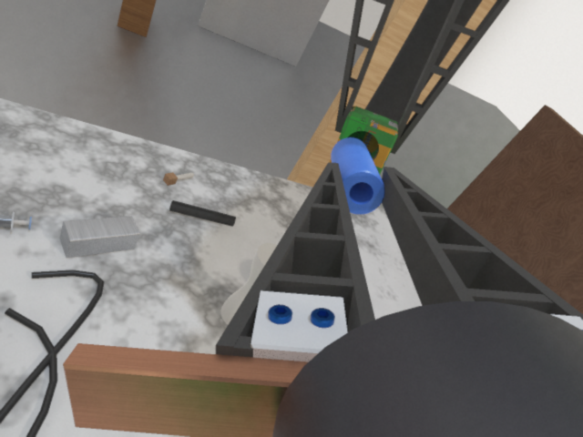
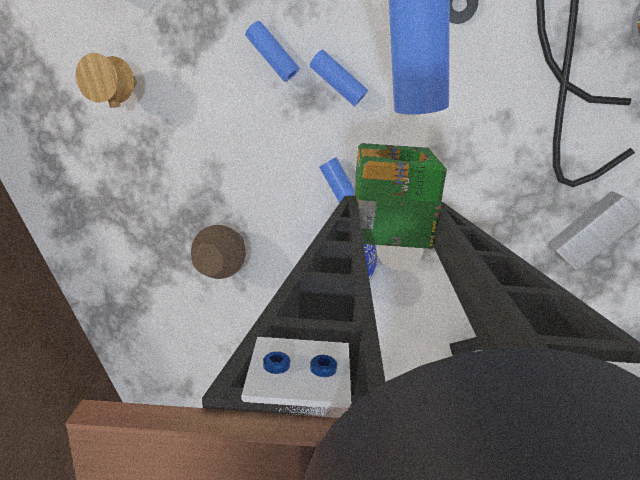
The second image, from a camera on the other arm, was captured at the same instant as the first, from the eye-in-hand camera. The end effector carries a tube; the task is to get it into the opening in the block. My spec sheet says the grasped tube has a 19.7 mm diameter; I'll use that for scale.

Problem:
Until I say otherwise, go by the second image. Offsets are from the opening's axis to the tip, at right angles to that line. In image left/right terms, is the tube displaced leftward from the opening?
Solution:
No
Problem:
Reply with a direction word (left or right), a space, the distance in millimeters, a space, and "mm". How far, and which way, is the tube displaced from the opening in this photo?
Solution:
right 4.3 mm
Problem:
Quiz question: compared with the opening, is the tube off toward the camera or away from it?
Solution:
Away from it
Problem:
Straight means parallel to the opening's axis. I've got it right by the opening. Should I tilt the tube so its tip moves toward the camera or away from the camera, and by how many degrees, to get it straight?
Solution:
Tip toward the camera, 6°
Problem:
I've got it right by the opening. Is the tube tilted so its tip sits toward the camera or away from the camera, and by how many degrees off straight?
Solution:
Tip away from the camera, 6°
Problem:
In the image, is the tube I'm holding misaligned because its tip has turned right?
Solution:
Yes
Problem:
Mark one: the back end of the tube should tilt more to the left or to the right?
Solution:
right
